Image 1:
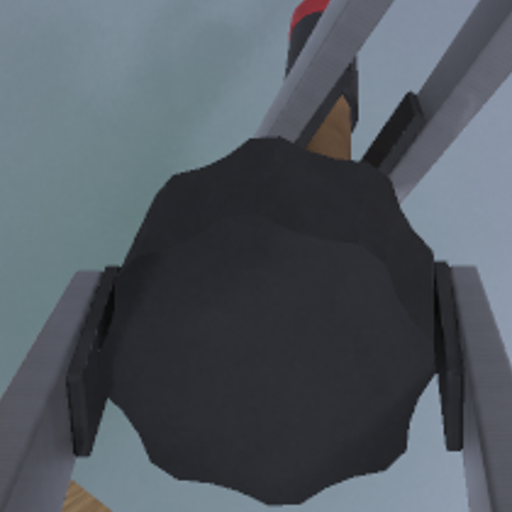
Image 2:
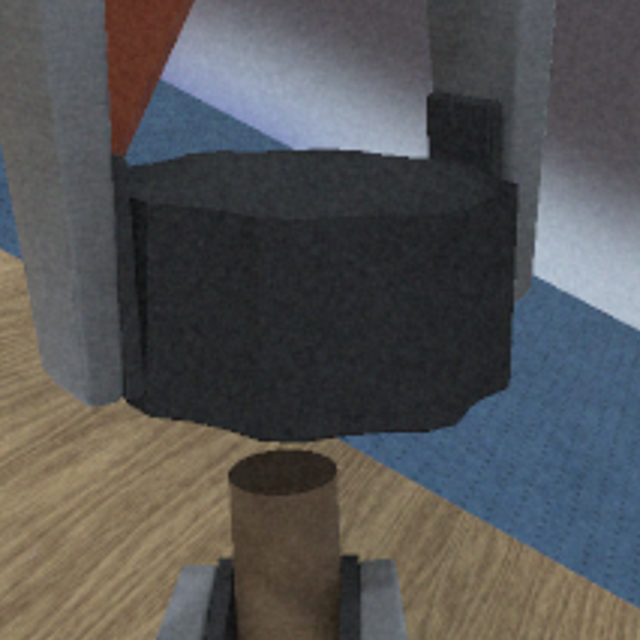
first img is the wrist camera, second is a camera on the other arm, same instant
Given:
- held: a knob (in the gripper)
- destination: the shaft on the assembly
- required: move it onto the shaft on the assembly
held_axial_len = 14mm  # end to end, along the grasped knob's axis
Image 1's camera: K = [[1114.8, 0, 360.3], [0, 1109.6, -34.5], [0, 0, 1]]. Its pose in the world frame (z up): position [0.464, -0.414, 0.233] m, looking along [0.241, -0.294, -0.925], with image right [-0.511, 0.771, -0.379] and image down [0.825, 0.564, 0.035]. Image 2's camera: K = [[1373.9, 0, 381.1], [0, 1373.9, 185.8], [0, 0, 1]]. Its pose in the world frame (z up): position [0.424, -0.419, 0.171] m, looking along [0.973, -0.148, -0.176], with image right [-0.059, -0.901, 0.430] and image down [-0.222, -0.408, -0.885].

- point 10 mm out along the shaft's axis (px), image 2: (277, 340)
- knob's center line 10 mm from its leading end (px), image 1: (270, 335)
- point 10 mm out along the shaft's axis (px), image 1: (309, 291)
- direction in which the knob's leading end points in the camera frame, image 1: [0.06, -0.30, 0.95]
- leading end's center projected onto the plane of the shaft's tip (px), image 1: (288, 232)
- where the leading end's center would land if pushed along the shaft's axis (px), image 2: (314, 464)
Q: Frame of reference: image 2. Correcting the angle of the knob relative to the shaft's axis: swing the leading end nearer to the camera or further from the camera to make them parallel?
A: further
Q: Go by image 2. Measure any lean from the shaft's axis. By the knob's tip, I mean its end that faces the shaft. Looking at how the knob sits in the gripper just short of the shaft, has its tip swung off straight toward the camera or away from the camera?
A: Its tip has swung 3° toward the camera.
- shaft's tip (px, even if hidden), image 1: (312, 235)
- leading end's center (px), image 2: (310, 373)
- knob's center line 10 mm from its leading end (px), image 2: (313, 237)
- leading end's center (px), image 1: (284, 271)
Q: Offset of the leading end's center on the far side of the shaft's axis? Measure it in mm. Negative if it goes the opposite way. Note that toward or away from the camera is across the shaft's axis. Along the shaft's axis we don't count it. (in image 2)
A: +0.9
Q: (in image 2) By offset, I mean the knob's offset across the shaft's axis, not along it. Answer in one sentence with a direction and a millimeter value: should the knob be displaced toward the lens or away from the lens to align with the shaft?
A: It should be displaced 0.9 mm toward the lens.
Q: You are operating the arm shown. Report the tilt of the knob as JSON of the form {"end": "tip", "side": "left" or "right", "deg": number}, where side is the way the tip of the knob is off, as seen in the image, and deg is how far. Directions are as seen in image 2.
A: {"end": "tip", "side": "left", "deg": 3}
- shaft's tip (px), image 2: (283, 471)
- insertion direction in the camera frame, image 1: [-0.01, -0.29, 0.96]
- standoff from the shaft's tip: 7.0 mm
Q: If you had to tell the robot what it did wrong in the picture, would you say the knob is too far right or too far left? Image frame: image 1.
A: I'd say it's too far left.
